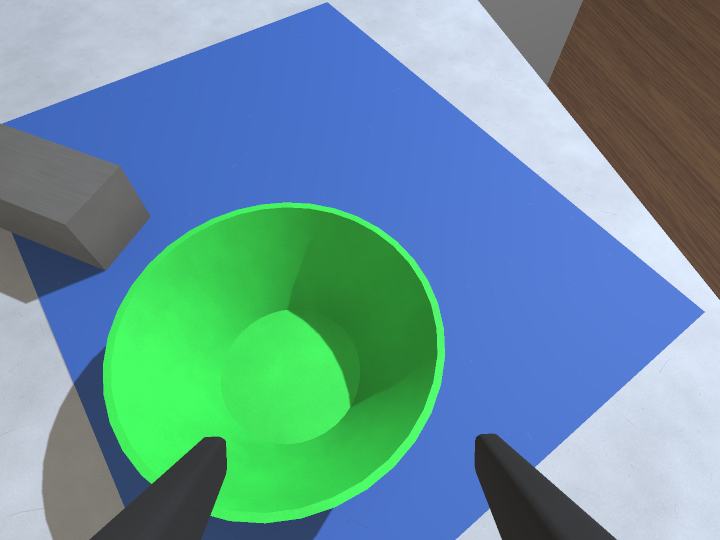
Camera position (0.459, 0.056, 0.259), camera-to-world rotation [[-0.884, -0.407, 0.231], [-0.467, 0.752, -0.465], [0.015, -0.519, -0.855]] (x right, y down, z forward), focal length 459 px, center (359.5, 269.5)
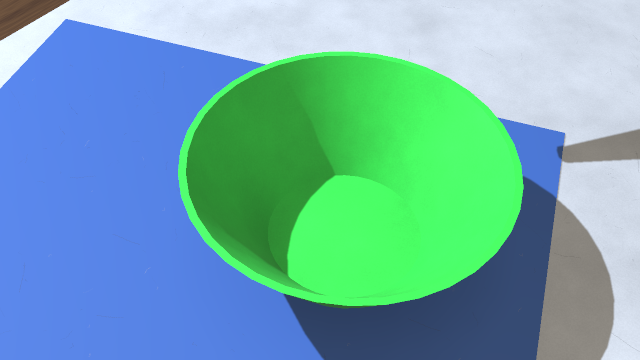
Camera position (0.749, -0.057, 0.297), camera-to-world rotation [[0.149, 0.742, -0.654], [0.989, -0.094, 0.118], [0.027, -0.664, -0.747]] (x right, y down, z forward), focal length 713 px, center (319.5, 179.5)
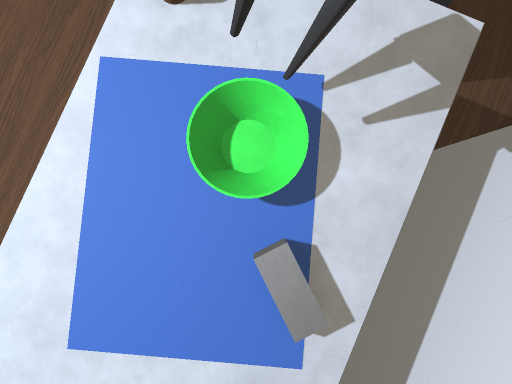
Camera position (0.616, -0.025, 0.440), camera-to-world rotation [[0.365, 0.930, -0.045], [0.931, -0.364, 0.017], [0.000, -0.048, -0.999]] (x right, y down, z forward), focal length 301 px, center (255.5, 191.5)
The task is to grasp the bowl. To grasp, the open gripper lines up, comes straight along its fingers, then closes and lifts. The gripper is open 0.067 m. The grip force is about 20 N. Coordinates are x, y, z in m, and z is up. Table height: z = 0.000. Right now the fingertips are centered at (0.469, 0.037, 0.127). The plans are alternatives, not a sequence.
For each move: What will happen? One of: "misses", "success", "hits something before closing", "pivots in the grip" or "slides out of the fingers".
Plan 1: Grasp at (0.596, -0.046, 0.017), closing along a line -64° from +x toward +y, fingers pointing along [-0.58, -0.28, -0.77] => hits something before closing
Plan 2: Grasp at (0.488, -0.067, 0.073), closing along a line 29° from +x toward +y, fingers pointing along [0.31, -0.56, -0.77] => misses
